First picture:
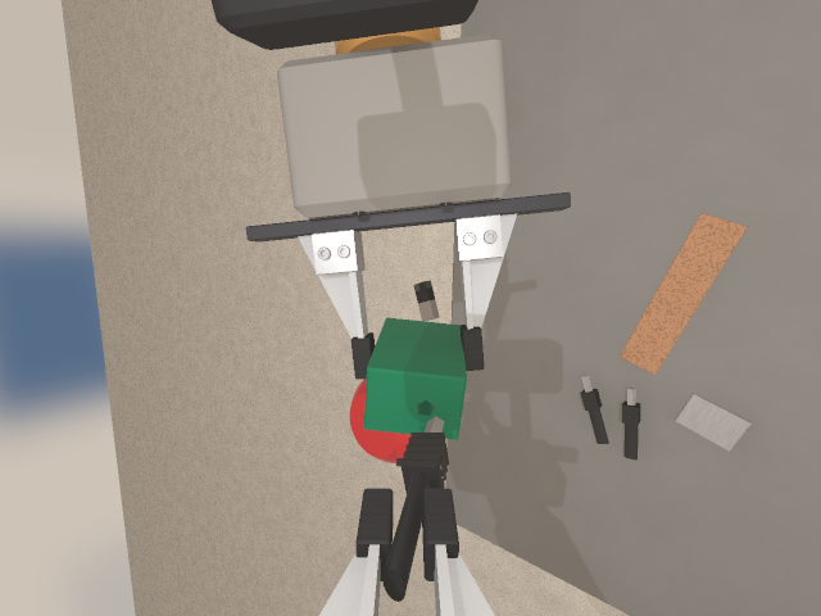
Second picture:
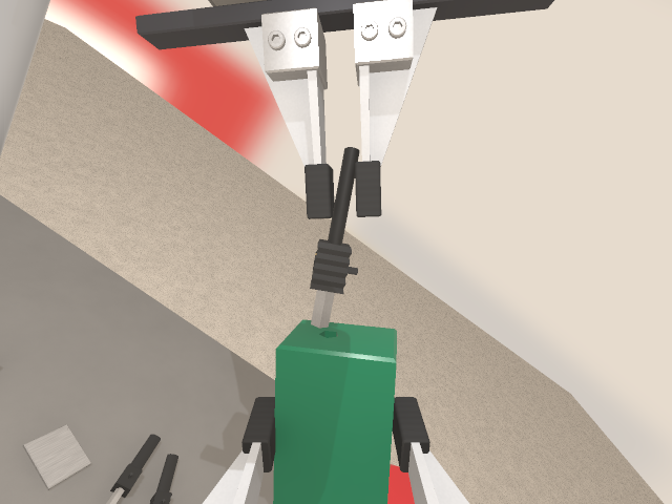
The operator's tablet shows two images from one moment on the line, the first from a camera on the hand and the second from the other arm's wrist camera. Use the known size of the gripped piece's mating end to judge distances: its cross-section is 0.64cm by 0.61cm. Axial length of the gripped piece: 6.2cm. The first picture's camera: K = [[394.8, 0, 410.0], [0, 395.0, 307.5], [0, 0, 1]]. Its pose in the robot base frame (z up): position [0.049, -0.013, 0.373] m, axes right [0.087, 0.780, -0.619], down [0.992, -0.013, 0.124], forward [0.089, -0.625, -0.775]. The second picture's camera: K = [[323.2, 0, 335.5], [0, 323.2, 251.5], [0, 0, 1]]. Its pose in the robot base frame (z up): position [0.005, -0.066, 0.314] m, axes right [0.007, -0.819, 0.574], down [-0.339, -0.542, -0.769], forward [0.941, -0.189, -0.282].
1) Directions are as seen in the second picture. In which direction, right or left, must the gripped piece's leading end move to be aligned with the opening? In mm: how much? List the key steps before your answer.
Leading end at (319, 324), opening at (329, 334)
Gap along the axis ≈ 1.0 mm
Pushed straight in, it lands at (319, 327)
Its miss has a component of 10.0 px left
Scale that way ≈ 2.85 px/mm
Offset = 10.0 / 2.85 = 3.5 mm
So: Right, 3.5 mm
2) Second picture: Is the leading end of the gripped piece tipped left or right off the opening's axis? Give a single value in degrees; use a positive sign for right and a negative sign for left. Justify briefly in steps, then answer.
Leading end at (319, 324)
50 mm back along its center line: (345, 186)
If it were straight, that would be at (324, 183)
The difference has a component of 21.3 px right
At about 2.92 px/mm, that's 21.3 / 2.92 = 7.3 mm
Its tail end leans asin(7.3 / 50) = 8° that way, so its leading end points left
So: -8
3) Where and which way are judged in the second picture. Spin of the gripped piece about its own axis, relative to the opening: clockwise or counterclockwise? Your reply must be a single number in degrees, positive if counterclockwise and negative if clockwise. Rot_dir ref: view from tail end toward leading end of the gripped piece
14
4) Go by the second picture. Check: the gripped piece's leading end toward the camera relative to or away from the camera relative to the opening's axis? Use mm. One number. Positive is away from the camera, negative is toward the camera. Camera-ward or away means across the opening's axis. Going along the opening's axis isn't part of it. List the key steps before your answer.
The second picture: leading end at (319, 324), opening at (329, 334)
The first picture: leading end at (436, 423), opening at (425, 408)
Let g be the gap along the axis, d the offset away from the second picture's camera, and s the offset to the right in the second picture
s ≈ -3.5 mm
In the second picture it looks 3.1 mm out along the axis: 0.93 g + 0.36 d + 0.01 s = 3.1
In the first picture it looks 5.0 mm out along the axis: 0.54 g + 0.83 d + 0.15 s = 5.0
Solving: g = 1.1 mm, d = 6.0 mm
So: 6.0
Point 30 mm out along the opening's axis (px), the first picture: (421, 464)
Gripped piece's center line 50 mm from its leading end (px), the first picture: (405, 539)
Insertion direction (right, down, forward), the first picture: [0.07, -0.32, 0.95]
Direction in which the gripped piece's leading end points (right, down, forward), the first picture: [0.22, -0.33, 0.92]
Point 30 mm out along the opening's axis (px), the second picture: (332, 247)
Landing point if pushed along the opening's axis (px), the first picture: (436, 421)
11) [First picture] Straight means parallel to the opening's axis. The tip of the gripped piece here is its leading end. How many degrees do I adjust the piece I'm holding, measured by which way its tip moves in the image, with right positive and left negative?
-8°
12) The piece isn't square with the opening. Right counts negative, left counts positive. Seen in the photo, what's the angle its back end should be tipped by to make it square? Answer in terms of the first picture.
-8°
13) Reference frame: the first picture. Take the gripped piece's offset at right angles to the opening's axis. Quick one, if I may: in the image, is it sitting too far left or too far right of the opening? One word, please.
right
